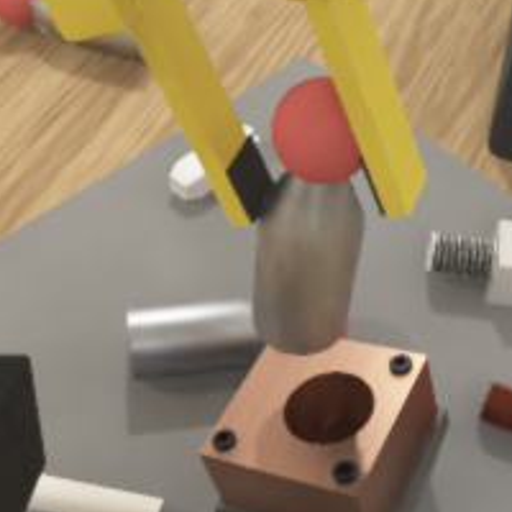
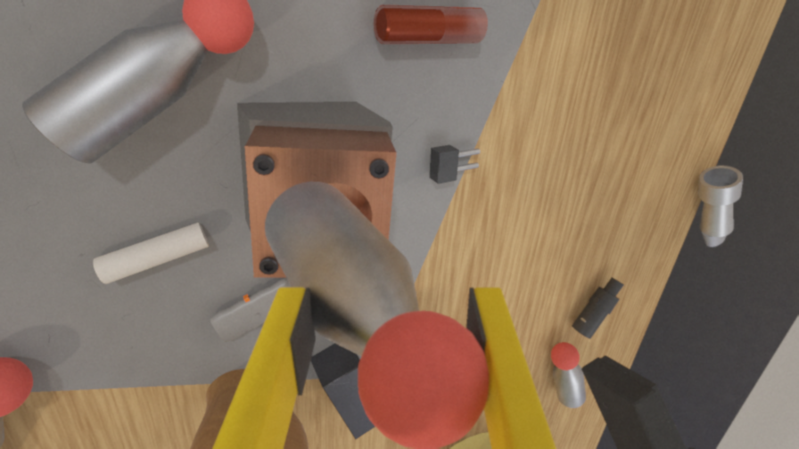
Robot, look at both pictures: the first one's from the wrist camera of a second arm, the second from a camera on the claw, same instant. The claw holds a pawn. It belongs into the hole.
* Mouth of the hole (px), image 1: (328, 407)
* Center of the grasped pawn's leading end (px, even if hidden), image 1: (298, 318)
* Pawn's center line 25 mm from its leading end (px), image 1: (307, 255)
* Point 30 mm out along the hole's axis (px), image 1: (304, 331)
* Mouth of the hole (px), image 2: (335, 217)
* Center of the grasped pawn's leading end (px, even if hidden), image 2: (308, 222)
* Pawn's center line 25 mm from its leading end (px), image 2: (340, 264)
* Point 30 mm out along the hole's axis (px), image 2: (337, 264)
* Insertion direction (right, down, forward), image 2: [-0.15, -0.46, 0.88]
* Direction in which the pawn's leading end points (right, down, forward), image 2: [-0.46, -0.42, 0.78]
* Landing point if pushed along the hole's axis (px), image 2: (310, 190)
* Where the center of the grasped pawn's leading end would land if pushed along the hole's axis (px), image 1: (317, 374)
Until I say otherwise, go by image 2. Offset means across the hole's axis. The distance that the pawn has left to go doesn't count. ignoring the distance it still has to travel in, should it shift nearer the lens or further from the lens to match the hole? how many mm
further from the lens, 9.9 mm
